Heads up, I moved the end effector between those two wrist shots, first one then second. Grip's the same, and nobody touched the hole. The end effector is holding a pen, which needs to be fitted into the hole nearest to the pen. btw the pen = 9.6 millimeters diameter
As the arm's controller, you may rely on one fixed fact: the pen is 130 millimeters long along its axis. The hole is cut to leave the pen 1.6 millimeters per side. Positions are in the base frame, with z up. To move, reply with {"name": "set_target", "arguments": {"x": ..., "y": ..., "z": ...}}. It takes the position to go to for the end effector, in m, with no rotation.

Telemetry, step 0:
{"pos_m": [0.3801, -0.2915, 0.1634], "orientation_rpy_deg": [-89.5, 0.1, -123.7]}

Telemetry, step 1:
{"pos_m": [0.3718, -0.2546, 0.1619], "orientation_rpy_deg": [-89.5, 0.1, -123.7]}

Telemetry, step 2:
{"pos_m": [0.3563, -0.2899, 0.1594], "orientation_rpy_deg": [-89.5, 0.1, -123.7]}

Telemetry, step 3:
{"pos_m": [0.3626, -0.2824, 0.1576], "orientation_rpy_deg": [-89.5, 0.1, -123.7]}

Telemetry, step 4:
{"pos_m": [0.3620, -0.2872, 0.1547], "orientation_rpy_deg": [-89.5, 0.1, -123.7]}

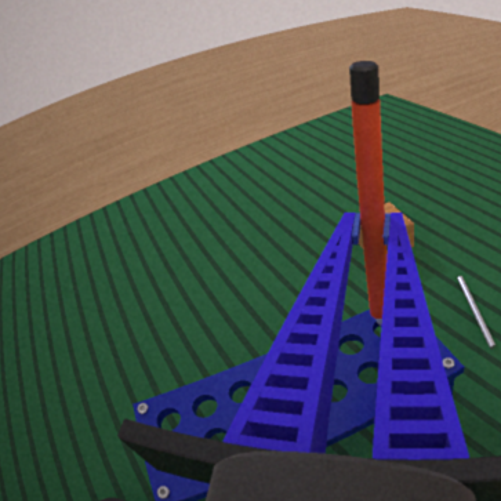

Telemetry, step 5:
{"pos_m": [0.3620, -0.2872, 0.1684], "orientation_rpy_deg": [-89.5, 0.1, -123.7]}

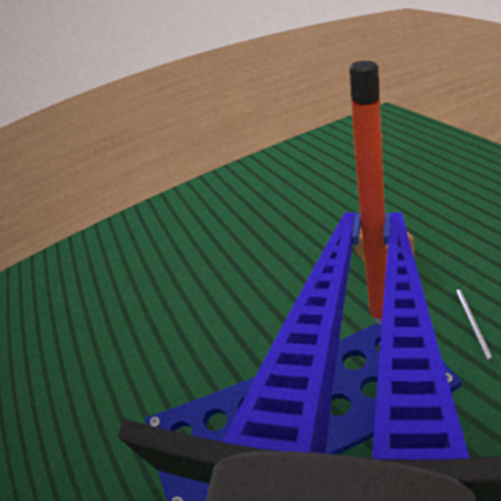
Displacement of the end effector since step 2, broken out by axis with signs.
[0.0057, 0.0027, 0.0090]
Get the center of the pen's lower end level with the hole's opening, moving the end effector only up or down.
{"name": "set_target", "arguments": {"x": 0.3620, "y": -0.2872, "z": 0.1536}}
